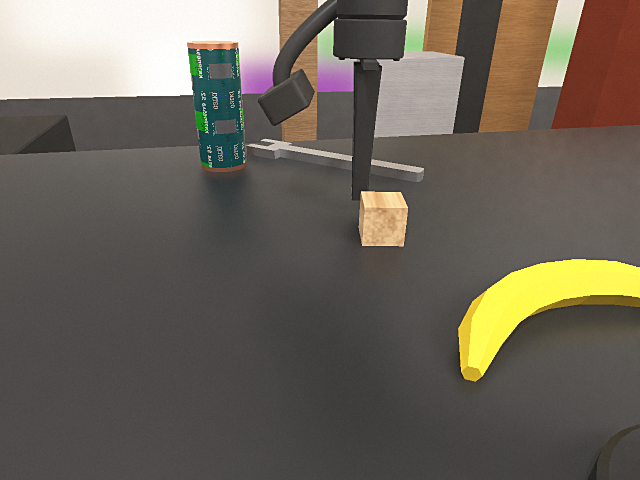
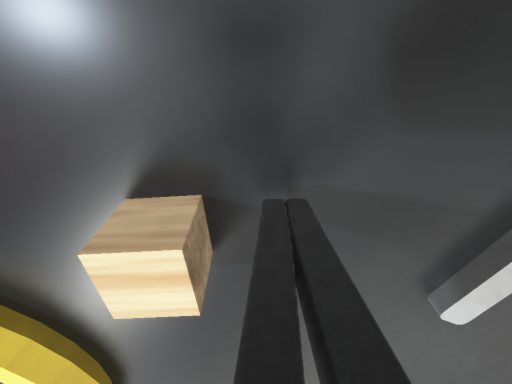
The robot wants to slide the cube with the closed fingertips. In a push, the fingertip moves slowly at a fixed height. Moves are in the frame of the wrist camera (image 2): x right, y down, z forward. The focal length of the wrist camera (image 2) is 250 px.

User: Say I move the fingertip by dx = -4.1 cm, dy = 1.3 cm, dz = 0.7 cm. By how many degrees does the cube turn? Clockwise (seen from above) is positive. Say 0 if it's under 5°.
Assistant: 0

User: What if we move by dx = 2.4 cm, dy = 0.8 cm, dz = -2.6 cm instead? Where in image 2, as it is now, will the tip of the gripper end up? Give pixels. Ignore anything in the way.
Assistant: (384, 254)

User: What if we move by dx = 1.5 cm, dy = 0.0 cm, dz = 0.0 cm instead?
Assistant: (323, 215)
